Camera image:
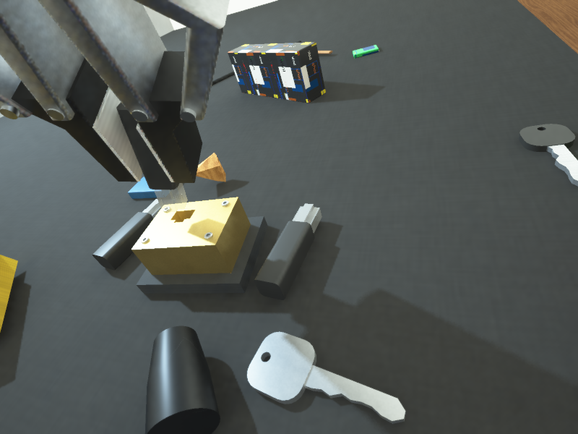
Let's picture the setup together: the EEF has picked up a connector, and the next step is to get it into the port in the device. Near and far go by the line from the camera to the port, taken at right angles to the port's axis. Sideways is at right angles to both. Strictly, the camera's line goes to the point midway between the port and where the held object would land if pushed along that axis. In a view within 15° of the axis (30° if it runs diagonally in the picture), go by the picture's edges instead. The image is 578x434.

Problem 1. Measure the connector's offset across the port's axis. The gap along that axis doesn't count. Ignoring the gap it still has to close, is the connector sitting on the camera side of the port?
Yes
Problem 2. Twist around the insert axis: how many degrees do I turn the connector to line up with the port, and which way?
8°, clockwise
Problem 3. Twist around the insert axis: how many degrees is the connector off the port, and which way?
8°, counterclockwise
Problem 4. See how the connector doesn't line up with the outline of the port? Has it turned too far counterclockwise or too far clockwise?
counterclockwise
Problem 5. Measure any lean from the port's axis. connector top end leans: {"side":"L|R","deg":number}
{"side":"R","deg":9}
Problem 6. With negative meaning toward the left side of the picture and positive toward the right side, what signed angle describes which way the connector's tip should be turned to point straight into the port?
+9°
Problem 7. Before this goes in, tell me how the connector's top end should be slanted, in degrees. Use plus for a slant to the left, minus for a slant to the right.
+9°
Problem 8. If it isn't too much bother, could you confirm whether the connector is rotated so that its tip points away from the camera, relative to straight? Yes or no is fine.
Yes
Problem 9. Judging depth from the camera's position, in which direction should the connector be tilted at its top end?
Away from the camera's position
